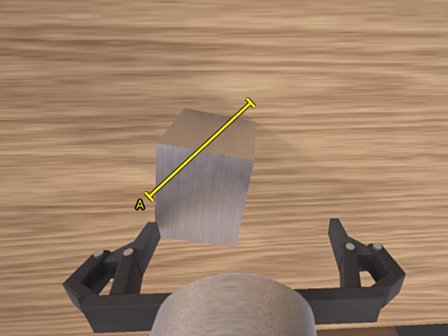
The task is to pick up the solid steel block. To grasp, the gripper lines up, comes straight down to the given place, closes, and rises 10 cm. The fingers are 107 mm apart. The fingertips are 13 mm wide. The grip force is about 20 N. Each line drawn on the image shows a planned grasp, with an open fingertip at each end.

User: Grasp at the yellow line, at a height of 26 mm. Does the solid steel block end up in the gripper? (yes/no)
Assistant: no
